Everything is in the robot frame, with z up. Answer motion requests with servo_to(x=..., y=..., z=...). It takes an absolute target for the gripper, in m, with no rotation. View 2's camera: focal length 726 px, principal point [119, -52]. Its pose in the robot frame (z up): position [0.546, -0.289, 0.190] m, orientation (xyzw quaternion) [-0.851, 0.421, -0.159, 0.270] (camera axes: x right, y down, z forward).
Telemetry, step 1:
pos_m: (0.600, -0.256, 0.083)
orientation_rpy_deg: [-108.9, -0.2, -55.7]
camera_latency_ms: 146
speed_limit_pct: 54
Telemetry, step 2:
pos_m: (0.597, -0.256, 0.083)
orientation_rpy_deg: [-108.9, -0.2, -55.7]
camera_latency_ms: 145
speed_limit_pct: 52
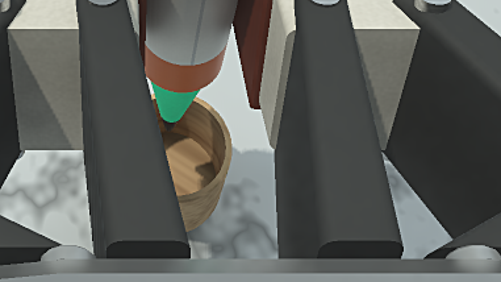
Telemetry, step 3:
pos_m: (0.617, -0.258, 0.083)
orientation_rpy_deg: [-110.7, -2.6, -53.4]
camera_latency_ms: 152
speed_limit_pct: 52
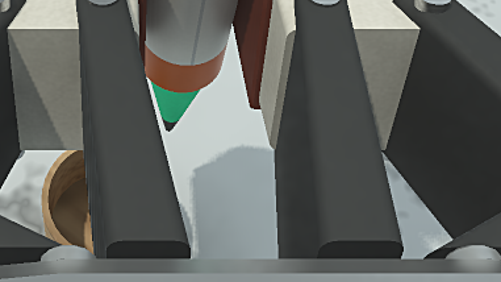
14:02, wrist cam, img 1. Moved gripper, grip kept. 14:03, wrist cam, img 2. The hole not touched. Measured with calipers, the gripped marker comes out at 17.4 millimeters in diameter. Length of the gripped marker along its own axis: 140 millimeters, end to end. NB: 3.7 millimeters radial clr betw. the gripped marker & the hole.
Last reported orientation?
[-110.7, -2.6, -53.4]

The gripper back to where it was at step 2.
servo_to(x=0.597, y=-0.256, z=0.083)
